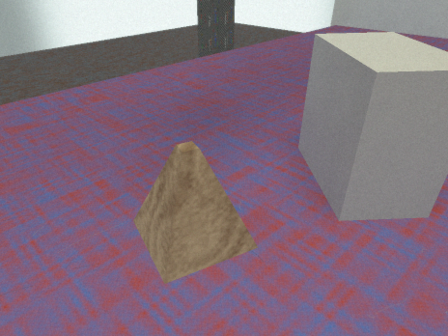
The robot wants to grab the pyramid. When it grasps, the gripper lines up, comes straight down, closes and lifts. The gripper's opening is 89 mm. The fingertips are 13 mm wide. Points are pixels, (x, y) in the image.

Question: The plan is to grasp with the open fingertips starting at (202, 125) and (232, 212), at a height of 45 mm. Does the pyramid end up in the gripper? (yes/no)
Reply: no
